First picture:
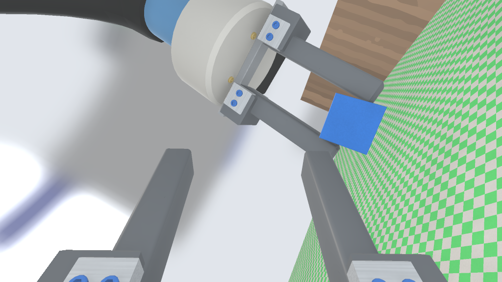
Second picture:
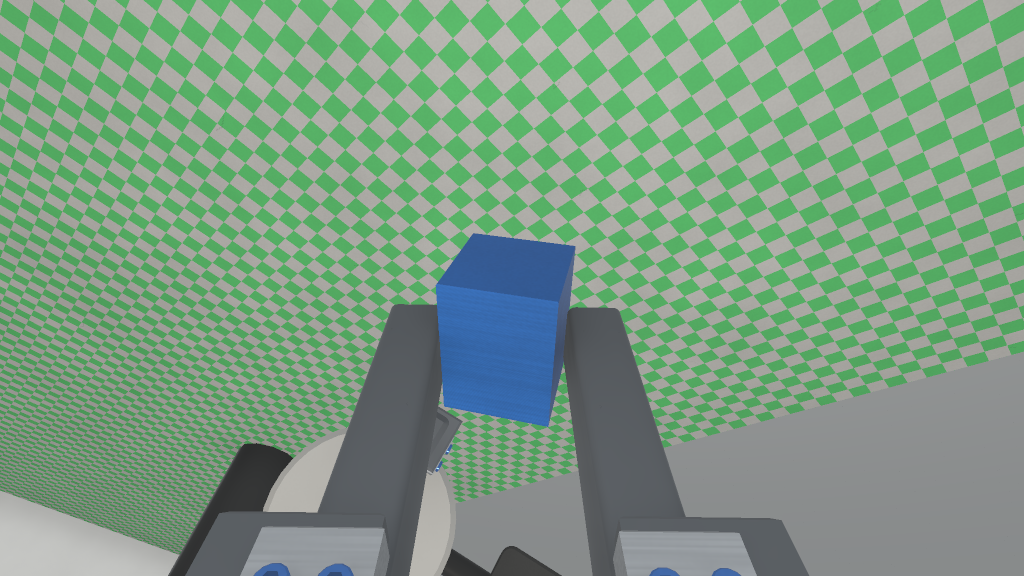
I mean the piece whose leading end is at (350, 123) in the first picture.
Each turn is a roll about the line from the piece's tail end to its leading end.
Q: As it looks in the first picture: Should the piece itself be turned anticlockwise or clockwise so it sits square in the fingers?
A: Clockwise
